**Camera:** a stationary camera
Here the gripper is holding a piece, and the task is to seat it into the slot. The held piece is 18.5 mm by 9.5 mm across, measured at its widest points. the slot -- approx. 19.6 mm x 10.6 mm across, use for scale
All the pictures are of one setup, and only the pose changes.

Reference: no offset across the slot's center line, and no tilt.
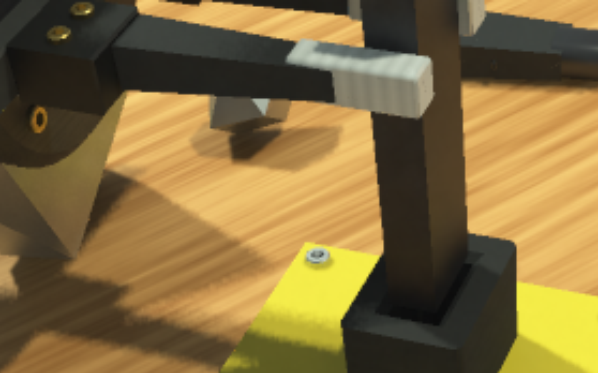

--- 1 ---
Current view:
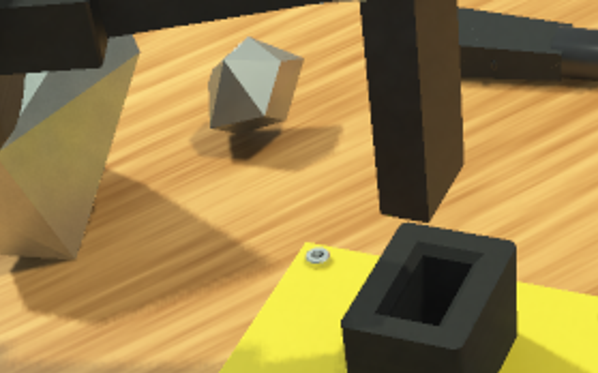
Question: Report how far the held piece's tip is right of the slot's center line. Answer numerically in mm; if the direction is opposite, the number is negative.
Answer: -0.1
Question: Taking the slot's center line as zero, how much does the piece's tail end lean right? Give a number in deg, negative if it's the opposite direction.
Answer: 0
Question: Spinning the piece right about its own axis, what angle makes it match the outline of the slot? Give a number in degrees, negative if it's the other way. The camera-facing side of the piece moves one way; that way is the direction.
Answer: 0
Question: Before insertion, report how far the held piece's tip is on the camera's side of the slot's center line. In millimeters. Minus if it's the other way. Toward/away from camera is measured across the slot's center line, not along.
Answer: 0.2

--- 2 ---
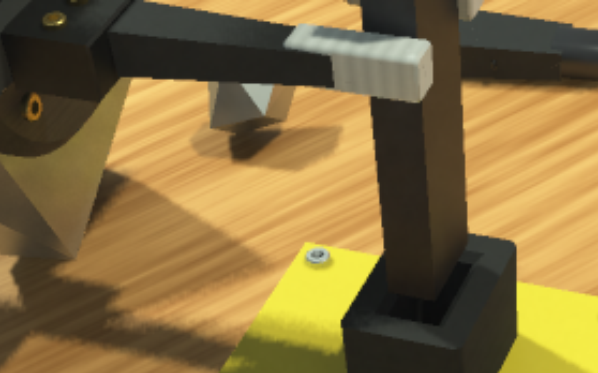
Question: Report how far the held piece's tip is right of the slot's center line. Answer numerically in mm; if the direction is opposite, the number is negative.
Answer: 0.0
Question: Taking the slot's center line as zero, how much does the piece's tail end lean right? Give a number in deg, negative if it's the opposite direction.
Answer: 0
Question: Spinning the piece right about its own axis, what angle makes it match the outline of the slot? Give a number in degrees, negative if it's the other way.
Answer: 0
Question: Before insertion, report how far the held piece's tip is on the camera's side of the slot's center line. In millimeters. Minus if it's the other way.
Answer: 0.0
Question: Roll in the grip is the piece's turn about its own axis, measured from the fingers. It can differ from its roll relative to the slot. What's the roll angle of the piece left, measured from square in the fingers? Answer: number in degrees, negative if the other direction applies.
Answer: 1

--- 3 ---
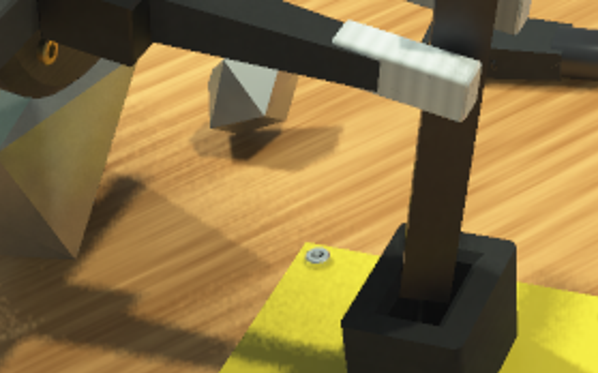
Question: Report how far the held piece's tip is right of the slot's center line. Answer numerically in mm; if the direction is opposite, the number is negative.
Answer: -0.5
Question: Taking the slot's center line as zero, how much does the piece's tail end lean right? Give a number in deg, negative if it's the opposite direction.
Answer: 10
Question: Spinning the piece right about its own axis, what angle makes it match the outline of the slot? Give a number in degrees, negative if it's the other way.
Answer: -18
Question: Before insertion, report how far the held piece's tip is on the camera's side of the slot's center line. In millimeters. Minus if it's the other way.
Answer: 0.2
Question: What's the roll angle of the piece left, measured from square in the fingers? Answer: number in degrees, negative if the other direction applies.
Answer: -18

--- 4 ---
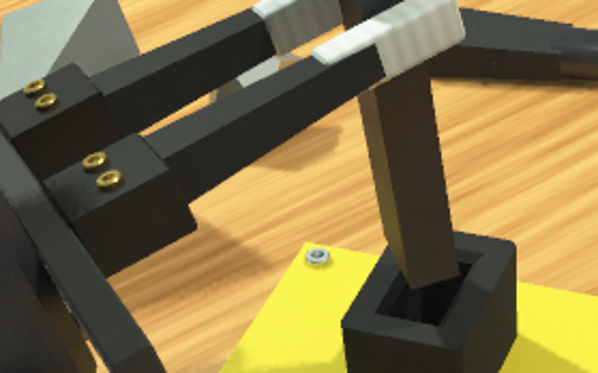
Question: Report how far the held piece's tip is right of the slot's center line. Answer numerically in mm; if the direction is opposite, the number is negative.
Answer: -1.2
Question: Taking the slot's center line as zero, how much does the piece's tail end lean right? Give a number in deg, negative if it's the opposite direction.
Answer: -5
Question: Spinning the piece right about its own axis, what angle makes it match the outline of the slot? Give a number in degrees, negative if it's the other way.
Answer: -38
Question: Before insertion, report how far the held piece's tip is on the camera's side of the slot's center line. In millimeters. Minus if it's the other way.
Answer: 2.7

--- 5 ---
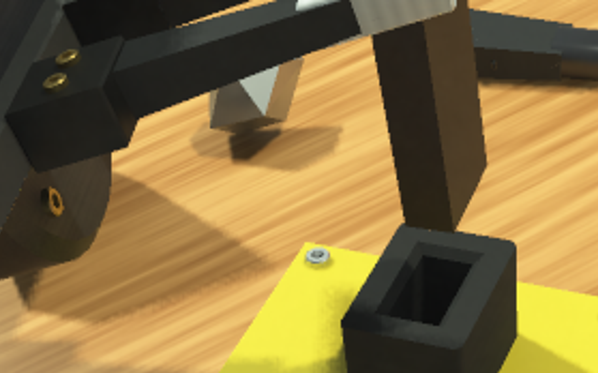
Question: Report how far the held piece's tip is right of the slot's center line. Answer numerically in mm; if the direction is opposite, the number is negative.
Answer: 4.3
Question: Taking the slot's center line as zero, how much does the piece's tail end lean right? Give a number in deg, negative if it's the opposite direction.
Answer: -4
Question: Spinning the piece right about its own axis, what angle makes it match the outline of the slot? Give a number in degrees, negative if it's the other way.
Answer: 0
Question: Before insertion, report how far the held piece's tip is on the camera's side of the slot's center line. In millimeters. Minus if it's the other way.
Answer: 0.6

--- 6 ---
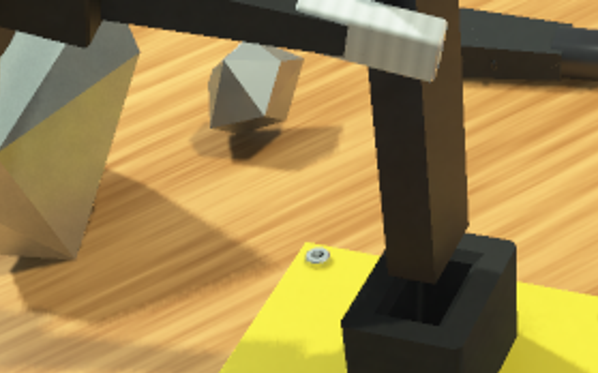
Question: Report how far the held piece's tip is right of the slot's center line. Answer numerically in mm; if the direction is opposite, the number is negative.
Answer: 0.3
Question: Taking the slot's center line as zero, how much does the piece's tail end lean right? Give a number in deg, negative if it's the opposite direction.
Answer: 0
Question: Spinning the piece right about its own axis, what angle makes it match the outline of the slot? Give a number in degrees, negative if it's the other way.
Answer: 0
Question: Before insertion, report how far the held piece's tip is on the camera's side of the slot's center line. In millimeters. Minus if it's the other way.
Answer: -0.3

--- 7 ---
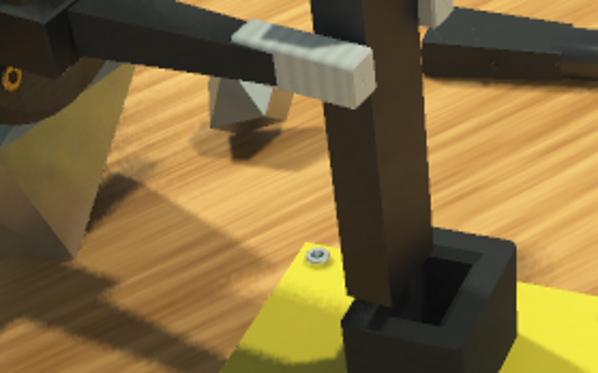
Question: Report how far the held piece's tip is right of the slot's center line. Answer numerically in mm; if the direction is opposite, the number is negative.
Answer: -7.3
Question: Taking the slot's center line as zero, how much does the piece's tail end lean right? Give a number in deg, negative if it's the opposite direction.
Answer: 0
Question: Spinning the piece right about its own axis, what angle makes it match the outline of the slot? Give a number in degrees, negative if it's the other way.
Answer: 5
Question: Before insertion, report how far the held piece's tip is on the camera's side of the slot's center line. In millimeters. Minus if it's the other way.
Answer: 2.2
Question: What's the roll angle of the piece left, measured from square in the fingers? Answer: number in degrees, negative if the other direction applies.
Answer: -4
